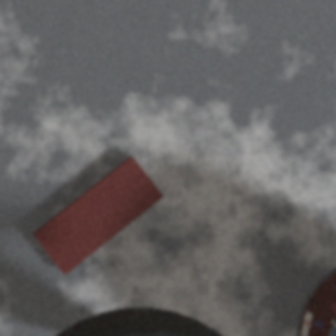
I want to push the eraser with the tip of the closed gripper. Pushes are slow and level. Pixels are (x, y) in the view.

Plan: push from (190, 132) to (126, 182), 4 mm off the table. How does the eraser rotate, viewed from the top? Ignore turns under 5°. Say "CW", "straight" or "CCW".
straight
